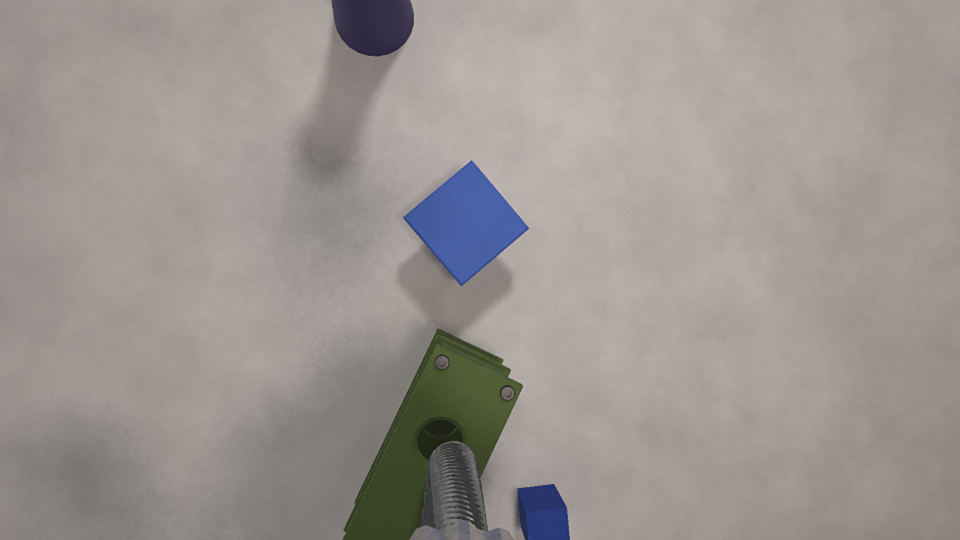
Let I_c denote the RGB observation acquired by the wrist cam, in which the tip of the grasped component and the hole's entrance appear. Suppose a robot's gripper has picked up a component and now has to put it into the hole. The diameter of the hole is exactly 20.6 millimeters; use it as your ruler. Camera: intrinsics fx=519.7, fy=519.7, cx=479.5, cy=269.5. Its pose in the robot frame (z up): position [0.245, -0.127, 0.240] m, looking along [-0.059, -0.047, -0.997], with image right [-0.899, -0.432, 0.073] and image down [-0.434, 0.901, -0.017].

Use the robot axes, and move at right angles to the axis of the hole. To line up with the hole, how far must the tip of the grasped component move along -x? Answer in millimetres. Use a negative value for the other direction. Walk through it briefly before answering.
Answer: Move right ≈ -5.2 mm, along [-0.89, -0.46, 0.00]
Move farther from the camera ≈ -1.5 mm, along [-0.46, 0.89, 0.00]
x: -5.2 × -0.89 + -1.5 × -0.46 = 5.3 mm
Final answer: -5.3

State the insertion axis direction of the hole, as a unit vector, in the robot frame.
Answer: [0.00, 0.00, -1.00]

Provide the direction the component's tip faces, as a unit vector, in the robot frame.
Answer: [-0.02, 0.02, -1.00]

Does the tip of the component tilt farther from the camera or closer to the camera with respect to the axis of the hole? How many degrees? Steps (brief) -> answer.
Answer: Tip at [453, 464]
50 mm back along its center line: [454, 519]
If it were straight, that would be at [456, 523]
The difference has a component of 4.2 px closer to the camera
At about 3.32 px/mm, that's 4.2 / 3.32 = 1.3 mm
Its rear end leans asin(1.3 / 50) = 1° that way, so its tip points farther from the camera
Final answer: Farther, 1°

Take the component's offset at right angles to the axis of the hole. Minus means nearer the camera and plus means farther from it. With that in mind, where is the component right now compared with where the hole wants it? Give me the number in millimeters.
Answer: +1.5 mm

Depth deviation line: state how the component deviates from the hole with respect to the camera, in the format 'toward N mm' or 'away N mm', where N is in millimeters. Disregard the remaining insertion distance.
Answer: away 1.5 mm

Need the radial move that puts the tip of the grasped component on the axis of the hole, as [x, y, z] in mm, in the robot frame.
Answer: [5.4, 1.0, 0.0]
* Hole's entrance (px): [440, 444]
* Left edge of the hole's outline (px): [416, 445]
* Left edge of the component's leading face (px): [430, 466]
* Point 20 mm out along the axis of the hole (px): [439, 460]
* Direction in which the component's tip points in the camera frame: [-0.06, 0.04, 1.00]
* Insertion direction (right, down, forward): [-0.07, 0.02, 1.00]
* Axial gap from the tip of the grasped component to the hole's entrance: 21.5 mm
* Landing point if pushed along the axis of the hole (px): [452, 447]
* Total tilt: 2°
